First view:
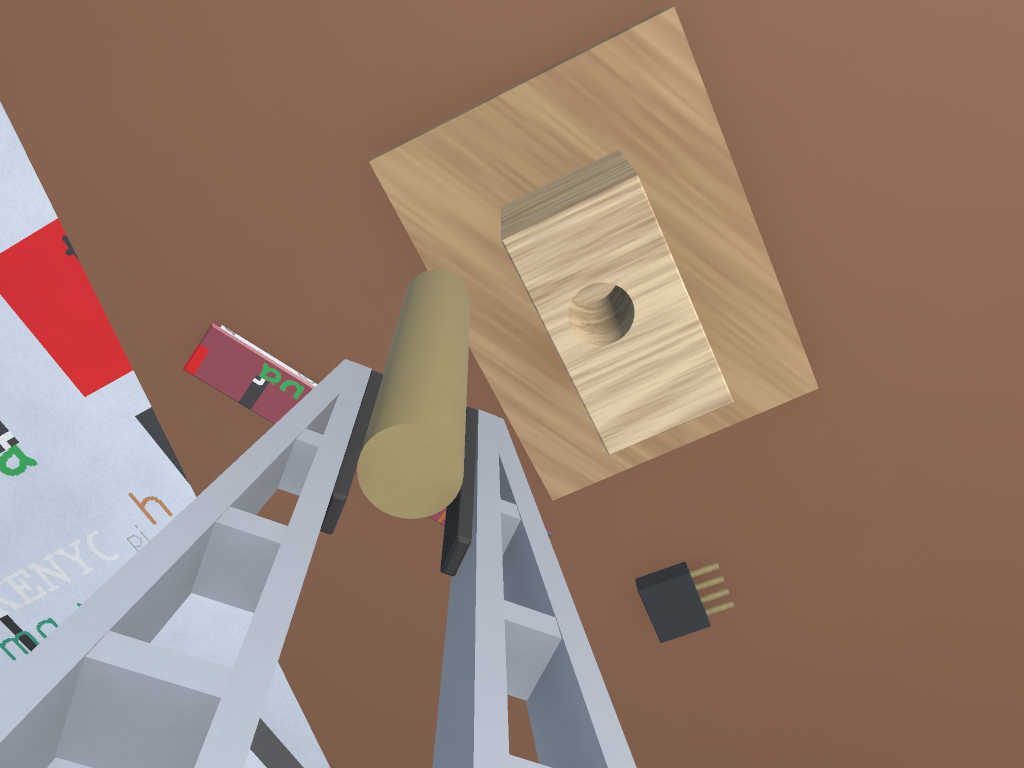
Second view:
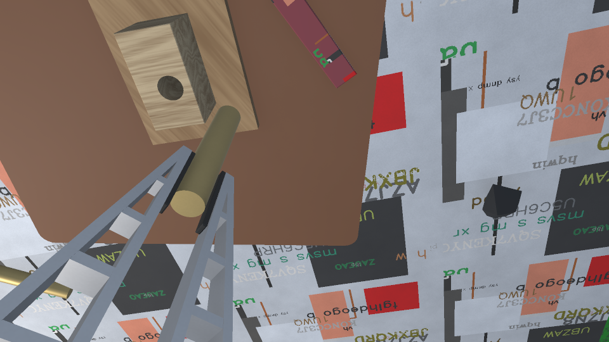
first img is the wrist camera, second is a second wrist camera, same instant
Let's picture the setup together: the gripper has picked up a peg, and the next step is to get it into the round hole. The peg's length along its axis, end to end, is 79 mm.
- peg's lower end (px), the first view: [437, 301]
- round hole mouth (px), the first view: [601, 314]
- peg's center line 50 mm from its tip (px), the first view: [423, 389]
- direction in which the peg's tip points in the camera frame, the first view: [-0.03, -0.37, 0.93]
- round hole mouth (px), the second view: [170, 88]
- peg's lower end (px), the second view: [228, 116]
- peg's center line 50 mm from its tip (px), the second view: [206, 163]
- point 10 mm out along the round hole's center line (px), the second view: [164, 94]
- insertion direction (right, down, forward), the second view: [0.00, -0.54, 0.84]
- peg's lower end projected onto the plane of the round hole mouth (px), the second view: [230, 112]
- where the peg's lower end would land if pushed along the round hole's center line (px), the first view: [439, 293]
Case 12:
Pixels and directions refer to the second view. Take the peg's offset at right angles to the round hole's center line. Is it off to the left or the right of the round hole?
right
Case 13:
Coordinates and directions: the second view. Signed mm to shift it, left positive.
32.6 mm
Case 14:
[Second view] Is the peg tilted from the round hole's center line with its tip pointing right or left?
right
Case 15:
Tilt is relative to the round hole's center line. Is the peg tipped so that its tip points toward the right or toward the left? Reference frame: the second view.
Its tip points toward the right.
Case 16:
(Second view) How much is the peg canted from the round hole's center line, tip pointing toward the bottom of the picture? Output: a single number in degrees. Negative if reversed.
-2
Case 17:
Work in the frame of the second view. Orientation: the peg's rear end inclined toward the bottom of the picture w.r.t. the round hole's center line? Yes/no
yes
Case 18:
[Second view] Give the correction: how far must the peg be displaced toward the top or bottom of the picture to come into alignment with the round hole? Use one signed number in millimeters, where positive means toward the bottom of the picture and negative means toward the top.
-14.9 mm
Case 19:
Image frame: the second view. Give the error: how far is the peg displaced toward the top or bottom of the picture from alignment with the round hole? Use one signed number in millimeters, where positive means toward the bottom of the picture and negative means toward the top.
+14.9 mm
